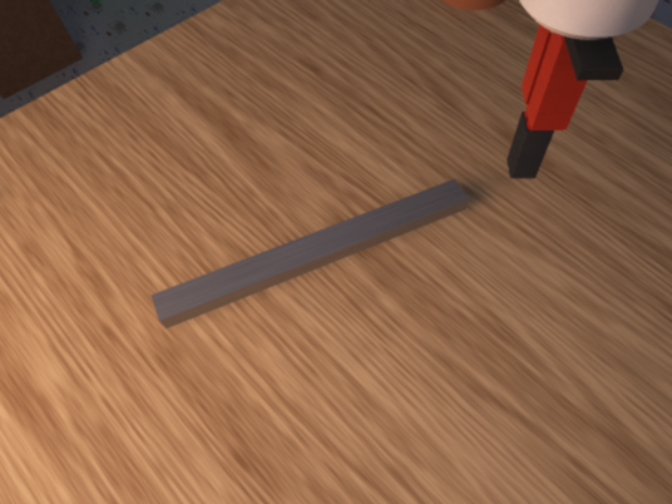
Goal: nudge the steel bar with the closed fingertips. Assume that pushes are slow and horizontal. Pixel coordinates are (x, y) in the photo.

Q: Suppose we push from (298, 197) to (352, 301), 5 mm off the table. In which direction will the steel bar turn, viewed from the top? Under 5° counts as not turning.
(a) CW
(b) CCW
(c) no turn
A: a
